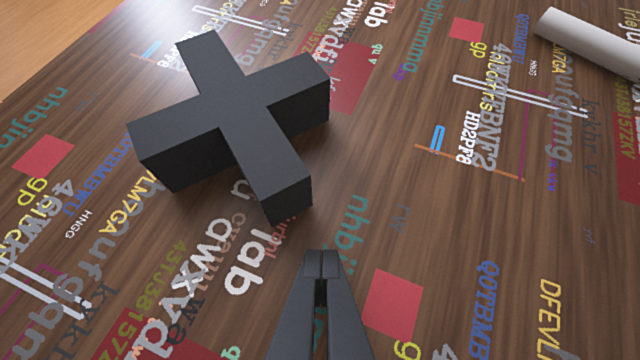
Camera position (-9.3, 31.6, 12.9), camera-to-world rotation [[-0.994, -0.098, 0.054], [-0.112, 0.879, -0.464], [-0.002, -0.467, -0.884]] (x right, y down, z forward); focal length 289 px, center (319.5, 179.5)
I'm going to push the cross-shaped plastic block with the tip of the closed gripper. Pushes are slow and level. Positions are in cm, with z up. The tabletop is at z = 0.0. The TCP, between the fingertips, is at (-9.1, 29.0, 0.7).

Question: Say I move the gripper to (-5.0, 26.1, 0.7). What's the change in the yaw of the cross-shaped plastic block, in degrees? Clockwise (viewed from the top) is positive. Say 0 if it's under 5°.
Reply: 16
